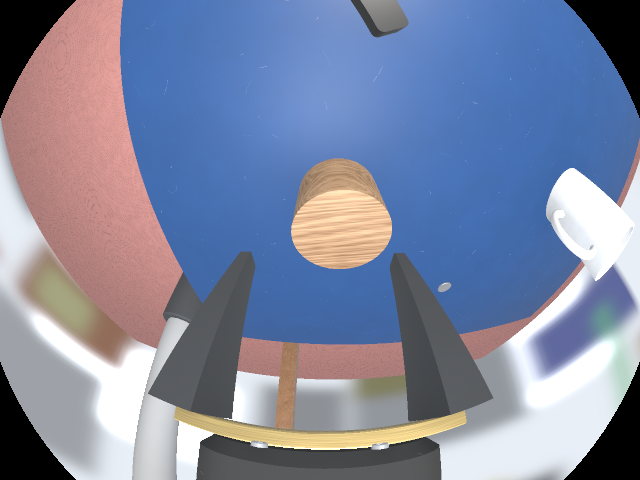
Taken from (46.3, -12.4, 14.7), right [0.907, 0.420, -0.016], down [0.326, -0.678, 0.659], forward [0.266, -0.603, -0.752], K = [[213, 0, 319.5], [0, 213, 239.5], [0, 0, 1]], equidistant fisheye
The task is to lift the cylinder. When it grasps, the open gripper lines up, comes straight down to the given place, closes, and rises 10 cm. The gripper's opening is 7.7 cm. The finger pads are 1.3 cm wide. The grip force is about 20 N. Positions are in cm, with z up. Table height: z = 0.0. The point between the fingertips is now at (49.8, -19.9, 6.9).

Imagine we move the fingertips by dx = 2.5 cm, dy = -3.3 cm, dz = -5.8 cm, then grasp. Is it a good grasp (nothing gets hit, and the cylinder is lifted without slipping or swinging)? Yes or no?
No
